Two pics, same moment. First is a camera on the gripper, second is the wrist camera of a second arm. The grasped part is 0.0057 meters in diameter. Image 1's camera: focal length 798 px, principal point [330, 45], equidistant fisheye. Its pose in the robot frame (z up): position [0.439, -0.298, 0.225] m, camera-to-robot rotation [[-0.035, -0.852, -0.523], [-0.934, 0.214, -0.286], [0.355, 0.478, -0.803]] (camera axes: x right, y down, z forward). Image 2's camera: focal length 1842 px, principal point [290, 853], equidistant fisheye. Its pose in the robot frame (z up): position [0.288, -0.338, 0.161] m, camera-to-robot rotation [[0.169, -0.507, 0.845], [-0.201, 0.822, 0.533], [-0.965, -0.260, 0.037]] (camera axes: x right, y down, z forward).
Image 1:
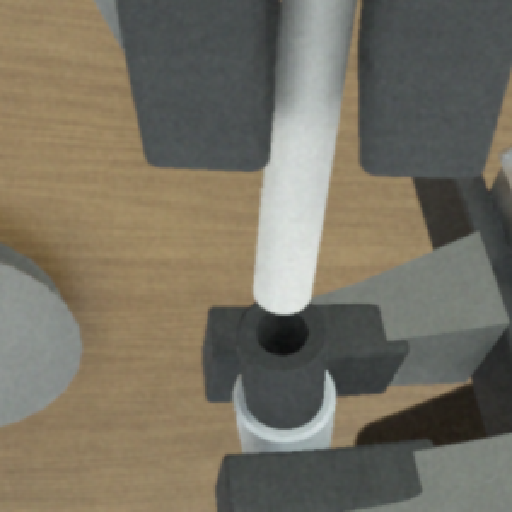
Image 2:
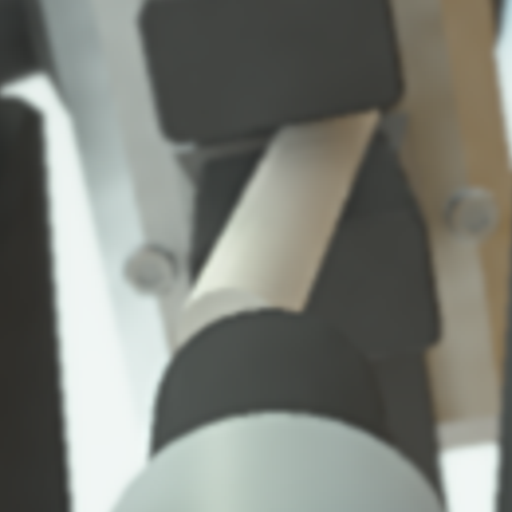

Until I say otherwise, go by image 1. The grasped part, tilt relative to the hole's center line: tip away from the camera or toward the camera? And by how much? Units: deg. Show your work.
Tip at [282, 292]
30 mm back along its center line: [315, 28]
If it were straight, that would be at [278, 74]
The difference has a component of 53.1 px away from the camera
At about 9.33 px/mm, that's 53.1 / 9.33 = 5.7 mm
Its rear end leans asin(5.7 / 30) = 11° that way, so its tip points toward the camera
Final answer: toward, 11°

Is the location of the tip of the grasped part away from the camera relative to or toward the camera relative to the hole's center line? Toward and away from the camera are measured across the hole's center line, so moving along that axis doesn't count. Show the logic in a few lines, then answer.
Image 1: tip at [282, 292], hole at [282, 332]
Image 2: tip at [231, 338], hole at [268, 414]
Let g be the gap along the axis, d the offset away from image 1's camera, and s the offset to the right in image 1
s ≈ 0.1 mm
In image 1 it looks 4.0 mm out along the axis: 0.46 g + 0.89 d = 4.0
In image 2 it looks -1.7 mm across the axis (right is positive): 1.0 d - 0.06 s = -1.7
Solving: g = 12.0 mm, d = -1.7 mm
Final answer: toward

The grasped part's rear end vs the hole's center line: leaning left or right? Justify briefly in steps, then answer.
Tip at [282, 292]
30 mm back along its center line: [315, 28]
If it were straight, that would be at [278, 74]
The difference has a component of 39.2 px right
At about 13.74 px/mm, that's 39.2 / 13.74 = 2.9 mm
Its rear end leans asin(2.9 / 30) = 6° that way, so its tip points left
Final answer: right
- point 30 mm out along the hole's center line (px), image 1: [278, 165]
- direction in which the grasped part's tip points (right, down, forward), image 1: [-0.12, 0.85, 0.51]
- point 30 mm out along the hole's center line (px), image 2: [260, 250]
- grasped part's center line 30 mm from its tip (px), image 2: [313, 158]
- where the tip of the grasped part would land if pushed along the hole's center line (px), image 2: [230, 416]
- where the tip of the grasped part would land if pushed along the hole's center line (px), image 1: [283, 345]

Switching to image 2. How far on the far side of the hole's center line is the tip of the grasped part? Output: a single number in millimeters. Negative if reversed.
0.1
